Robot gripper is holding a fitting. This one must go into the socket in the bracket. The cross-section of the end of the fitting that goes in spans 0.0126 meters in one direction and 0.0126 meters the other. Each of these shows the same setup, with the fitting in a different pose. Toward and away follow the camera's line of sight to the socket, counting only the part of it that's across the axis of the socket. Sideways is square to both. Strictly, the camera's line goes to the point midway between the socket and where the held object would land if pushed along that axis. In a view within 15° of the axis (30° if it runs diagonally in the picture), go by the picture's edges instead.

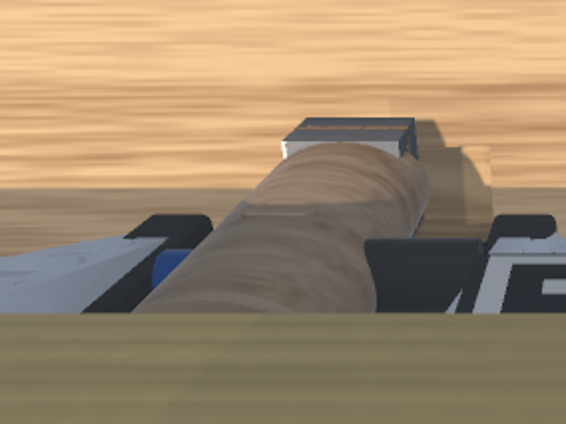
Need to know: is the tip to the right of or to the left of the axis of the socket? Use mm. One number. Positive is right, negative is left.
-9.2
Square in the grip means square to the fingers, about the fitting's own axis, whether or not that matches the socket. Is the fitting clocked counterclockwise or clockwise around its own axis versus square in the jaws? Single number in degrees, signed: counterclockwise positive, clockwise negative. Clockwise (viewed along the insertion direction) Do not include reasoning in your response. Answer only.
0
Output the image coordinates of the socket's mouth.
[436, 199]

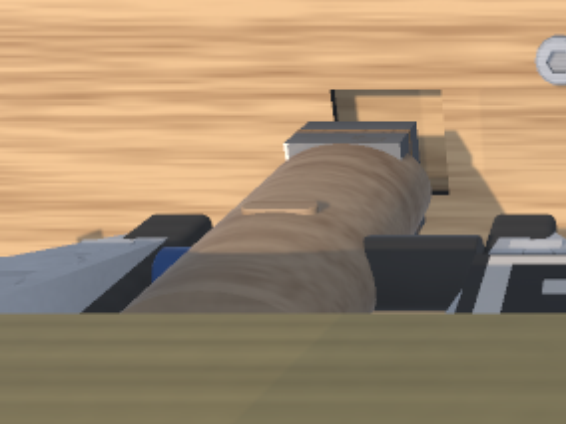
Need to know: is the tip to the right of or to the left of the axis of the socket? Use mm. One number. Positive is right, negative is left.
0.0
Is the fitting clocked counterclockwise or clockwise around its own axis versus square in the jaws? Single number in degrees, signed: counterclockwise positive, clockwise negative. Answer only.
0
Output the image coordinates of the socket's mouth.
[391, 143]

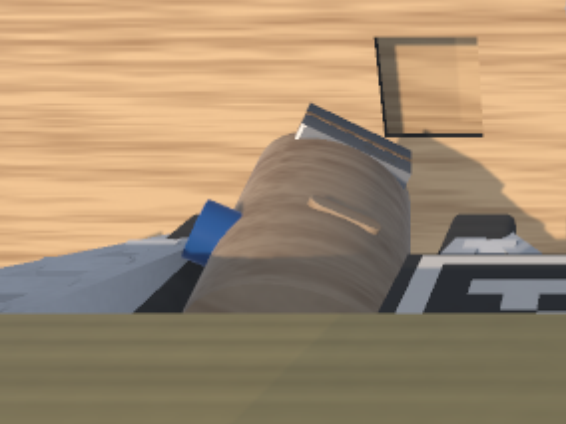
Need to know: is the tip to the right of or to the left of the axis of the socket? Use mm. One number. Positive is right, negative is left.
-6.8
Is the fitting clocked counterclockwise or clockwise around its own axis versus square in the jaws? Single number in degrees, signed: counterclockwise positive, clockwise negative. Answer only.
-31
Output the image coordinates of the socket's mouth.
[429, 87]

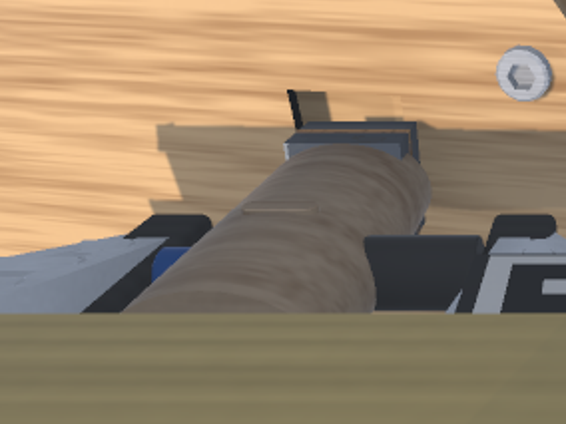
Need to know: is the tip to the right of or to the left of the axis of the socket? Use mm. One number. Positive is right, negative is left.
3.2
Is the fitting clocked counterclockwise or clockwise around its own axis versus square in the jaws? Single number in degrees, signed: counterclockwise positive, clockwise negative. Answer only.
0
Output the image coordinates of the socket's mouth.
[353, 148]

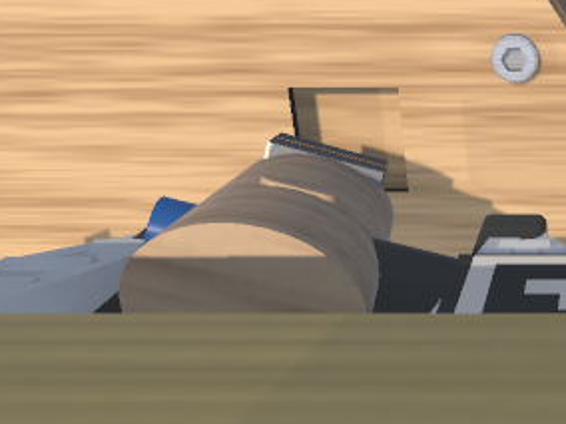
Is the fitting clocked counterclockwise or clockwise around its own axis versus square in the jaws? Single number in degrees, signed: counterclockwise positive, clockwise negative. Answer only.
-17
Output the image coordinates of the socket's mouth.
[349, 141]
